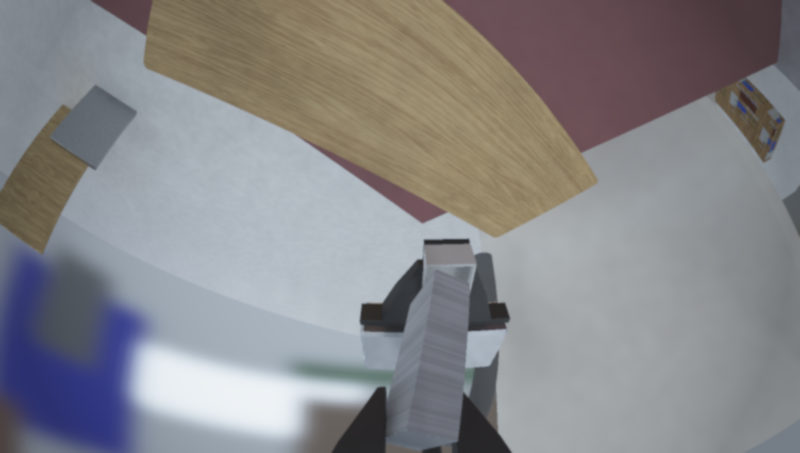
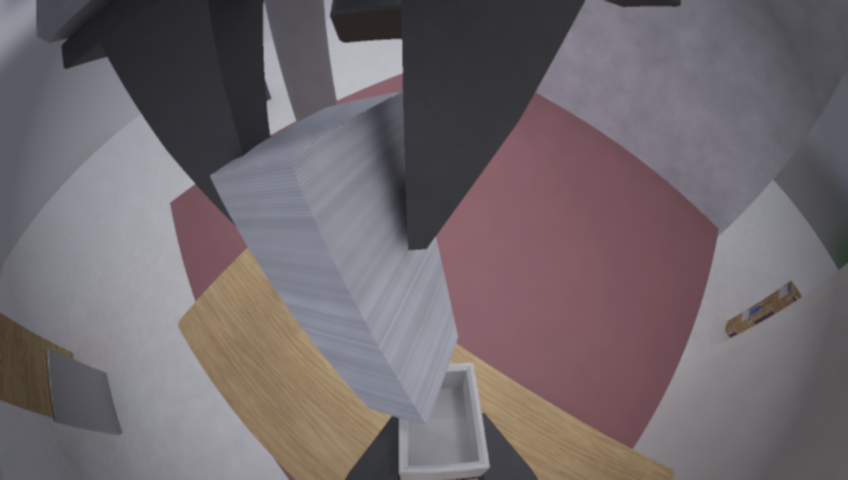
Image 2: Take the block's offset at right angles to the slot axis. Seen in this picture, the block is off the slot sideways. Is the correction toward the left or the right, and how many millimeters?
Toward the right, 8.3 mm
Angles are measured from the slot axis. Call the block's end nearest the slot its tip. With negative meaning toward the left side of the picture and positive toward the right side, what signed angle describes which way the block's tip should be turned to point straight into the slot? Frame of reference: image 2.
-12°
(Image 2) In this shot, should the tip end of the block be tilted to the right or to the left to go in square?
It should be tilted to the left.
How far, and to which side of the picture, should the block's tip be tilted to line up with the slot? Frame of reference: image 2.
12° to the left
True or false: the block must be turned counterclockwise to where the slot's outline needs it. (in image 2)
True
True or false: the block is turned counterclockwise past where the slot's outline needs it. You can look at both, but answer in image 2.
False
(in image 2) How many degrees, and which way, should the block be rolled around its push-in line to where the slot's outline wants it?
22° counterclockwise.
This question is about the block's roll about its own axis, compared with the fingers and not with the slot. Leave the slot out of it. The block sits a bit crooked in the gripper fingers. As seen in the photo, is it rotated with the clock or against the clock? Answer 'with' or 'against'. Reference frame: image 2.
with
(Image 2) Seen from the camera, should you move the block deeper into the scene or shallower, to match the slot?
Shallower
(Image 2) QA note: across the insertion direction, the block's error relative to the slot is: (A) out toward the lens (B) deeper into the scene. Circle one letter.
B
